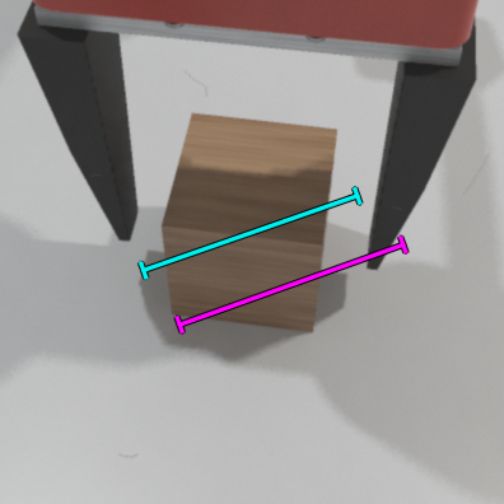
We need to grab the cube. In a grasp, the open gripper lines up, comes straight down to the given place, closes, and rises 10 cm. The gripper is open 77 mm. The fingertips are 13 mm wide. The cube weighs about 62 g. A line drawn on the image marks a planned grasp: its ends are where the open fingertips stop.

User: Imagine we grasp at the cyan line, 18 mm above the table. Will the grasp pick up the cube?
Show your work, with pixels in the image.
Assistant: Open fingertips: (143, 270) and (357, 195)
Way in: clear.
The fingers overlap it by 29 mm from their tips.
Width at the pads: 64 mm
Once gripped, the pads press on it head-on.
Weight: about 62 g
Center of mass: (253, 223), 1 mm horizontally from the middle of where it's gripped
The pads can hold that.
Answer: Yes.
